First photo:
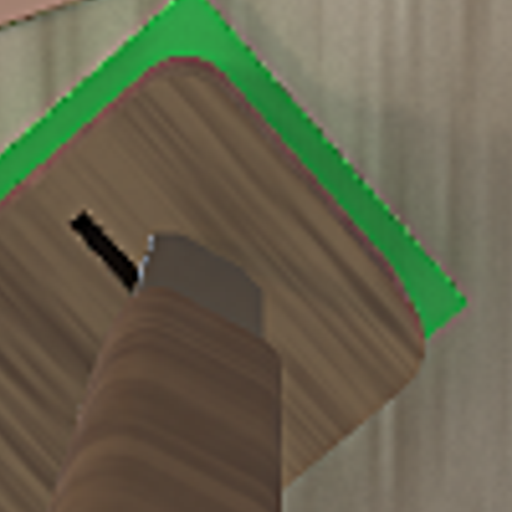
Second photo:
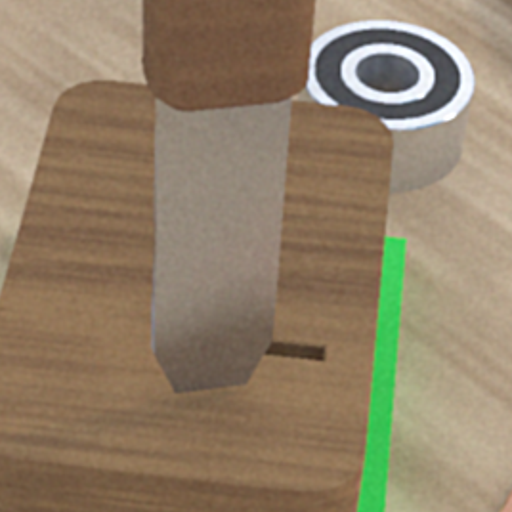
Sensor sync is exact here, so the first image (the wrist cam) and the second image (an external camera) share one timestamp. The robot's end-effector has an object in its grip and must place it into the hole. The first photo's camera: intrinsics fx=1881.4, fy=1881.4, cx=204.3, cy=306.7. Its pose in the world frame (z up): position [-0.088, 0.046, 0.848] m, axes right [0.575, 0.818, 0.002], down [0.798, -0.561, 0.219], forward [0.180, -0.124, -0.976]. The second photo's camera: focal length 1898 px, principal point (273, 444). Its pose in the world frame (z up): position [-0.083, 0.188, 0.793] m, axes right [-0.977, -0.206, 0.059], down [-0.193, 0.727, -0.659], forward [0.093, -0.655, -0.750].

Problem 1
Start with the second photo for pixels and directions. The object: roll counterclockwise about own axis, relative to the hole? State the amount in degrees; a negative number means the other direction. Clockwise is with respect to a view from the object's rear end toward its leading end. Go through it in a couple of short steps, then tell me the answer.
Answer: Across its leading end, its midline runs from (174, 391) to (245, 382)
Matched to the hole, that would run from (174, 383) to (246, 391)
So it's rolled about 20° counterclockwise
So: 20

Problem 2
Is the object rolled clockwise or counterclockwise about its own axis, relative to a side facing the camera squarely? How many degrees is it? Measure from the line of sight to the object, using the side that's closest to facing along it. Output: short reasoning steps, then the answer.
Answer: Across its leading end, its midline runs from (174, 391) to (245, 382)
Square to the camera, that would run from (173, 385) to (246, 389)
So it's rolled about 15° counterclockwise
So: 15 deg counterclockwise

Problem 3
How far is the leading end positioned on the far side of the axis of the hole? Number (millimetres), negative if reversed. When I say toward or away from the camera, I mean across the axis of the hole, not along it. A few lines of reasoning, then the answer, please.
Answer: Leading end at (210, 387), hole at (262, 345)
Gap along the axis ≈ 1.2 mm
Pushed straight in, it lands at (209, 393)
Its miss has a component of 51.1 px to the near side
Scale that way ≈ 5.37 px/mm
Offset = 51.1 / 5.37 = 9.5 mm
So: -9.5

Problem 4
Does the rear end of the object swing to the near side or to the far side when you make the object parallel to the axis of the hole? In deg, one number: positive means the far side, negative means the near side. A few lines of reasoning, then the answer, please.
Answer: If it were straight, the object would be seen about 43° from end-on
It's seen about 47° from end-on
Its rear end leans 47 - 43 = 4° to the far side, so its leading end points to the near side
So: -4

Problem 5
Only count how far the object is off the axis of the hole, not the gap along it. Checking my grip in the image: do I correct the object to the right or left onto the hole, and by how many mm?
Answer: Right, 6.7 mm

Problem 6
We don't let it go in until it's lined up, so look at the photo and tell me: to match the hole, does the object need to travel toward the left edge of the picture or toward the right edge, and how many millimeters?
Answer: Toward the right edge, 6.7 mm
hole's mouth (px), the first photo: (121, 266)
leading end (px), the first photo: (209, 253)
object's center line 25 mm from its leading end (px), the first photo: (201, 303)
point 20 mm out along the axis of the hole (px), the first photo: (114, 299)
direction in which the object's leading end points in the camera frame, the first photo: [0.04, -0.26, 0.96]
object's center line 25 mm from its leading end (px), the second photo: (217, 240)
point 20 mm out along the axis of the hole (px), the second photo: (271, 237)
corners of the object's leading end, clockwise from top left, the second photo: (173, 389), (245, 380), (246, 384), (175, 393)
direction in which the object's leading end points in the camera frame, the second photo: [-0.06, 0.70, 0.71]
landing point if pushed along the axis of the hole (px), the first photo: (209, 251)

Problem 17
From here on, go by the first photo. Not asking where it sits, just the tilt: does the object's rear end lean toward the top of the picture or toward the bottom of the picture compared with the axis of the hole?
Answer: down

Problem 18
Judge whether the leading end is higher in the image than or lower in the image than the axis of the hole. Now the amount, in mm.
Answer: 2.0 mm higher

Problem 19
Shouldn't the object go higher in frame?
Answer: No
